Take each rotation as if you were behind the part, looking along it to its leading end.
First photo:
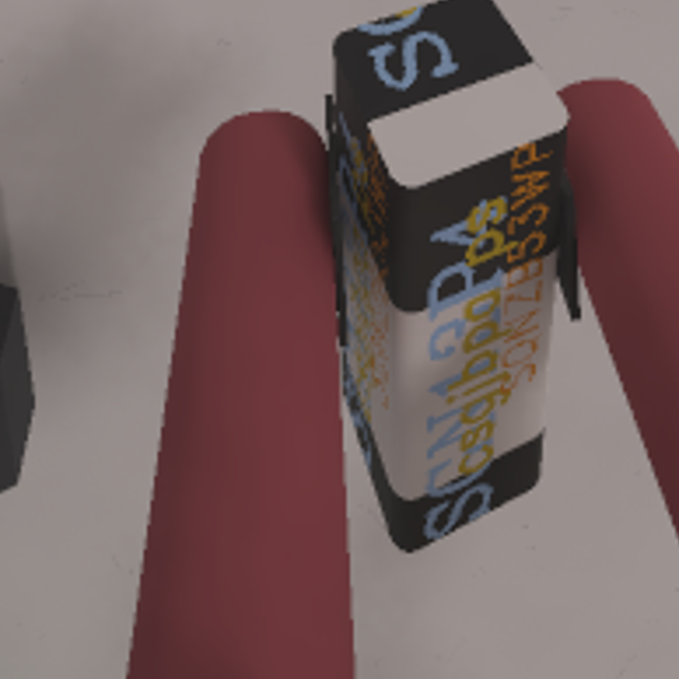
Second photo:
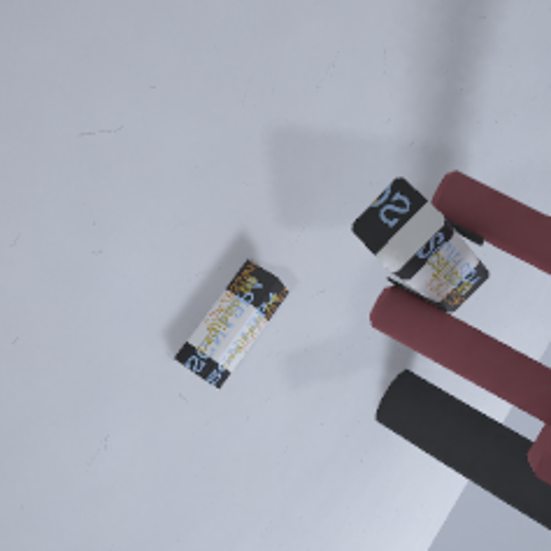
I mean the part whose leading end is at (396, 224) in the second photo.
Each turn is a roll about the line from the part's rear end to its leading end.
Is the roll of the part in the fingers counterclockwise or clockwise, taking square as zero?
counterclockwise
